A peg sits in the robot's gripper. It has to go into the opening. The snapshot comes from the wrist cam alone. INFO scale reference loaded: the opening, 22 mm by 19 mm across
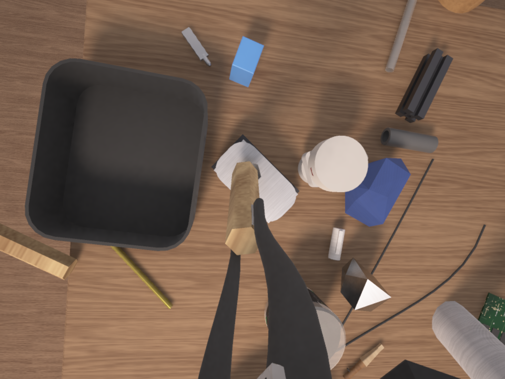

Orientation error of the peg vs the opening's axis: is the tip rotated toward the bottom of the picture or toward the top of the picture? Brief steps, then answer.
Tip at [244, 172]
50 mm back along its center line: [244, 204]
If it were straight, that would be at [243, 179]
The difference has a component of 25.4 px toward the bottom of the picture
At about 1.53 px/mm, that's 25.4 / 1.53 = 16.6 mm
Its tail end leans asin(16.6 / 50) = 19° that way, so its tip points toward the top of the picture
Final answer: Up

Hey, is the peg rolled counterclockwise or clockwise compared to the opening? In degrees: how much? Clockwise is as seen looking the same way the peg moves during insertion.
Counterclockwise, 22°

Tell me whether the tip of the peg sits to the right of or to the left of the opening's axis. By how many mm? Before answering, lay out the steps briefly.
Tip at [244, 172], opening at [248, 173]
Gap along the axis ≈ 21.3 mm
Pushed straight in, it lands at [245, 169]
Its miss has a component of 3.7 px left
Scale that way ≈ 1.14 px/mm
Offset = 3.7 / 1.14 = 3.2 mm
Final answer: Left, 3.2 mm

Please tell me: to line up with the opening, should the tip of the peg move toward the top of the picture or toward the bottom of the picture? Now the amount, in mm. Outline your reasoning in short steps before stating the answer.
Tip at [244, 172], opening at [248, 173]
Gap along the axis ≈ 21.3 mm
Pushed straight in, it lands at [245, 169]
Its miss has a component of 3.8 px toward the top of the picture
Scale that way ≈ 1.14 px/mm
Offset = 3.8 / 1.14 = 3.3 mm
Final answer: Down, 3.3 mm

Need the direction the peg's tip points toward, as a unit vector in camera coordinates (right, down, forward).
[-0.02, -0.47, 0.88]

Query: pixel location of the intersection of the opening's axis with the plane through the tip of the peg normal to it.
[248, 176]

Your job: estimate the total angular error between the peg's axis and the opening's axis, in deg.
19°
